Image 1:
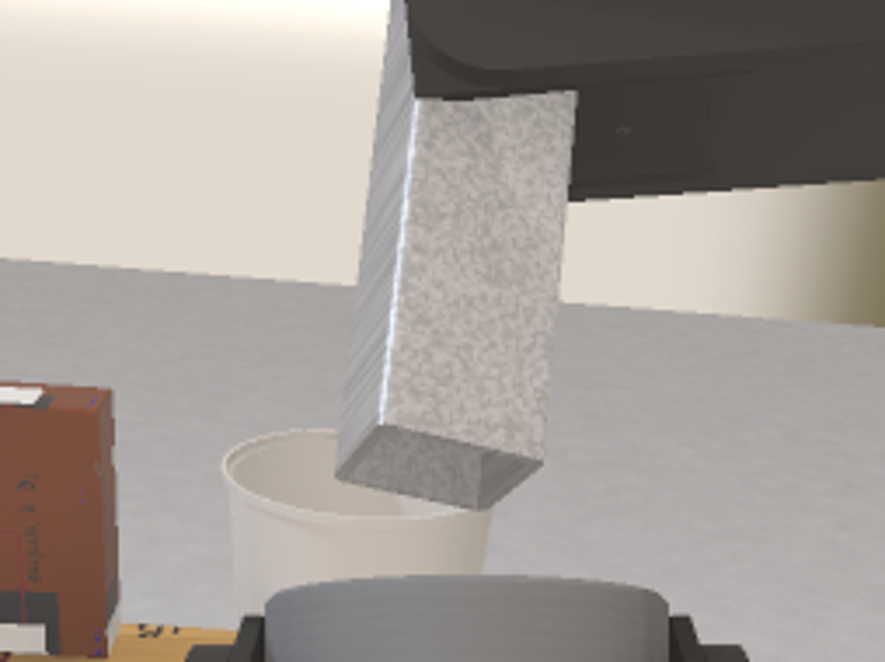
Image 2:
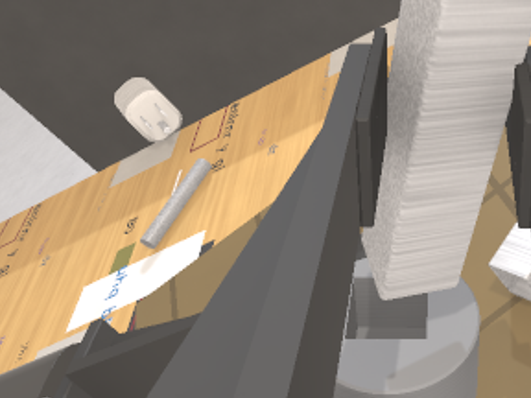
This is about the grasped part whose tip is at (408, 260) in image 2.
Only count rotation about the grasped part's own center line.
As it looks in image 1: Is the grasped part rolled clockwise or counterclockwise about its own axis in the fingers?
Clockwise
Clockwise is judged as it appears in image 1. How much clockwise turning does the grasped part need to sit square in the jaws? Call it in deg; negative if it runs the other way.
-19.6
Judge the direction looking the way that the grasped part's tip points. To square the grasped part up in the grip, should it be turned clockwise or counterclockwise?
Clockwise
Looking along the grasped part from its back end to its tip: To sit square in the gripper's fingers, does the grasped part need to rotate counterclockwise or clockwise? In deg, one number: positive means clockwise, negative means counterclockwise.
19.6
